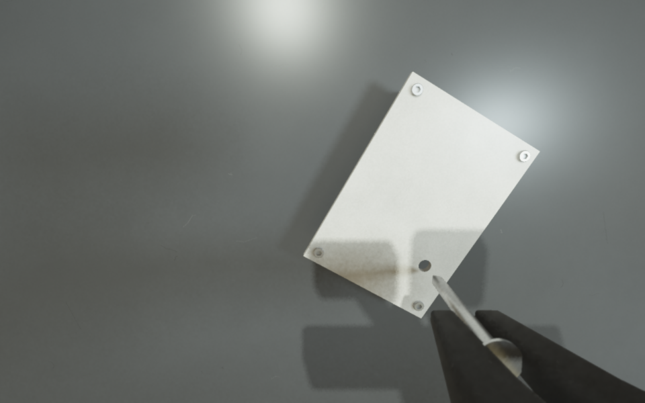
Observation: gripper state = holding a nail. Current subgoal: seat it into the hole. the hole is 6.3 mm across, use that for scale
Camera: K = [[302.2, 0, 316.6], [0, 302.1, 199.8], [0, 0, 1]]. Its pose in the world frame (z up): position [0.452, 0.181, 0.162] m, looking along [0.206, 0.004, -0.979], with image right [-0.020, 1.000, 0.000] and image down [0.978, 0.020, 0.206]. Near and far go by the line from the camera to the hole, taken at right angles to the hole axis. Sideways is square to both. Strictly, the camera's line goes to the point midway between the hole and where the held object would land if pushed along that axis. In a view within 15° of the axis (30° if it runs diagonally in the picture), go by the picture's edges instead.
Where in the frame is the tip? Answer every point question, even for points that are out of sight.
(433, 275)

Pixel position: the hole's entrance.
(424, 265)

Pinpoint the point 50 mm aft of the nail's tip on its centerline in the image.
(475, 330)

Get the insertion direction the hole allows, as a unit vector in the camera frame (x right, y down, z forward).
[0.00, -0.21, 0.98]

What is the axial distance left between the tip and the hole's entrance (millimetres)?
7.1 mm

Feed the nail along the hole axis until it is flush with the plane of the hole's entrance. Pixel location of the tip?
(427, 269)

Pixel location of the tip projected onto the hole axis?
(430, 272)

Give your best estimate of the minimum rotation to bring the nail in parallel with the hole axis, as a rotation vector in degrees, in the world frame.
[-7, 7, 0]

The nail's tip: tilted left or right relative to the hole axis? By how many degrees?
right, 1 degree

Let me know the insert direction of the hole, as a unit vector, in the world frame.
[0.00, 0.00, -1.00]

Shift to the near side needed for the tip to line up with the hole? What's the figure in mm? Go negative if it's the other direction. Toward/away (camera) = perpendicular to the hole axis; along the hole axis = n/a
2.4

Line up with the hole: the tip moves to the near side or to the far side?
near side

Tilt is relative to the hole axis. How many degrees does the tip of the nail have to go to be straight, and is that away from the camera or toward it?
10°, toward the camera

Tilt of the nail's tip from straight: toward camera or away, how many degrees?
Away, 10°

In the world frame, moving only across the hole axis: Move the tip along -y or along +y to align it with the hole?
-y

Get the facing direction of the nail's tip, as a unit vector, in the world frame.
[0.11, 0.12, -0.99]
